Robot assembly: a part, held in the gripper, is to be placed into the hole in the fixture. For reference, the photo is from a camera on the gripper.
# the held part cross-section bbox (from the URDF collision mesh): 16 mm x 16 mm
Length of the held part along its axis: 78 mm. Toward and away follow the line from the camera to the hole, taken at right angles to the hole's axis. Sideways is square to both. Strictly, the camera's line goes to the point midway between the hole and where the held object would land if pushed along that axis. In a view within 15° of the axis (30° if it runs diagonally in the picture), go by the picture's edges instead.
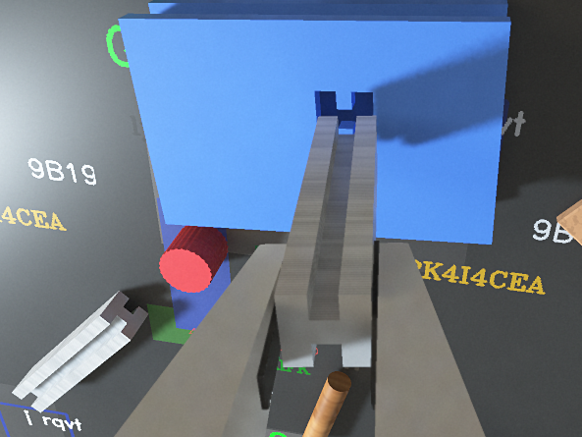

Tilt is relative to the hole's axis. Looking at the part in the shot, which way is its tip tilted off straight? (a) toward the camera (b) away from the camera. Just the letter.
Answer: b
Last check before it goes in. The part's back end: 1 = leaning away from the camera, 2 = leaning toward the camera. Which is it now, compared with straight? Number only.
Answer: 2
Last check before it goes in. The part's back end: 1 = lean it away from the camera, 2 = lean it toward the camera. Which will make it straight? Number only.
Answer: 1
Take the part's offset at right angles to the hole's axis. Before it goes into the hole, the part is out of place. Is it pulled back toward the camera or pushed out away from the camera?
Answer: Pushed out
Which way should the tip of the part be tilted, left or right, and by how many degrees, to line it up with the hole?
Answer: Right, 6.3 degrees
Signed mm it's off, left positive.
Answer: -3.6 mm
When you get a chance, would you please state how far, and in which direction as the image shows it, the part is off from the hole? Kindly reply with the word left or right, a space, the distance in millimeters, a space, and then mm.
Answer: right 3.6 mm
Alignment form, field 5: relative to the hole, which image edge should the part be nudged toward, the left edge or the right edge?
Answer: Left edge
